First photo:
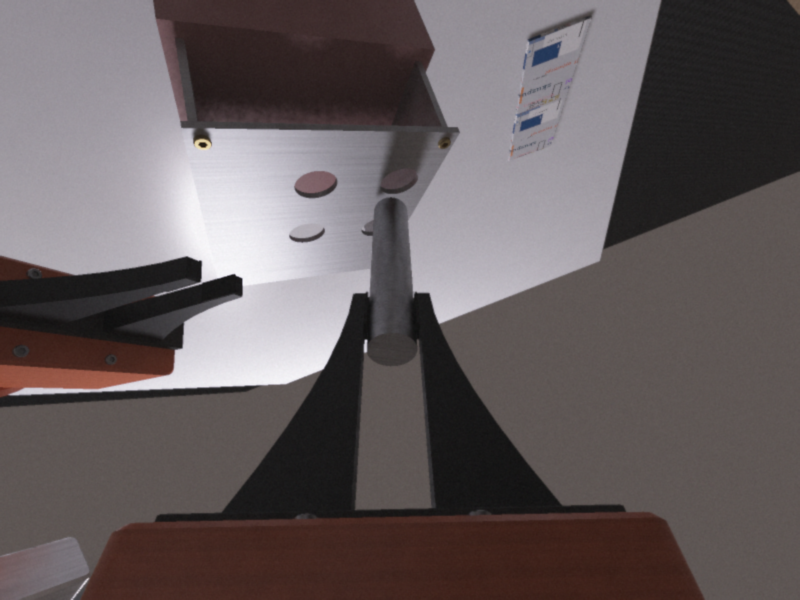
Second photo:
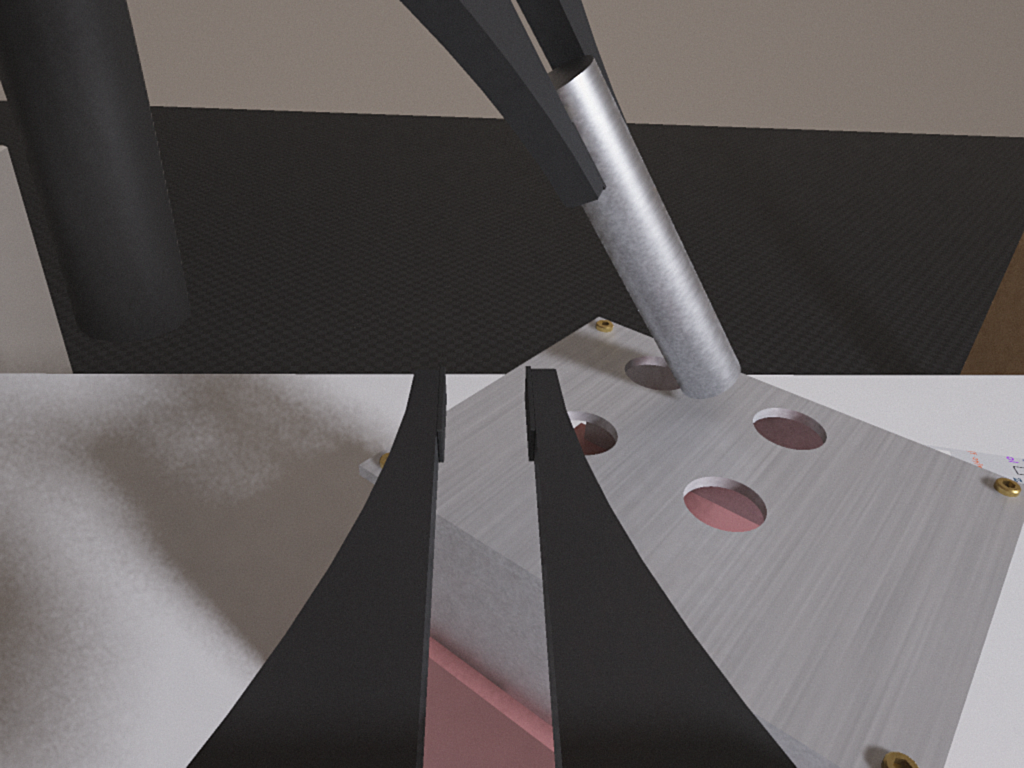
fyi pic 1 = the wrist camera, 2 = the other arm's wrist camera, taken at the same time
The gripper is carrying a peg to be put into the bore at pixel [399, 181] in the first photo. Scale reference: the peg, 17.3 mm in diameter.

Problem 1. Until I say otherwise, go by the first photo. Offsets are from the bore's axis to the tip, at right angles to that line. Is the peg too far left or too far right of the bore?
left
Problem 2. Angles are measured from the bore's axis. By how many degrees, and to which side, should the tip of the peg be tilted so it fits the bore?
8° to the left
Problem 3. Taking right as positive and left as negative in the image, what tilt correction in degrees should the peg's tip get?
-8°
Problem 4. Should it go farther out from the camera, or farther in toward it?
Farther in toward the camera, 14 mm.
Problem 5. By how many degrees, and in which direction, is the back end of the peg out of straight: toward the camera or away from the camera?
32°, toward the camera
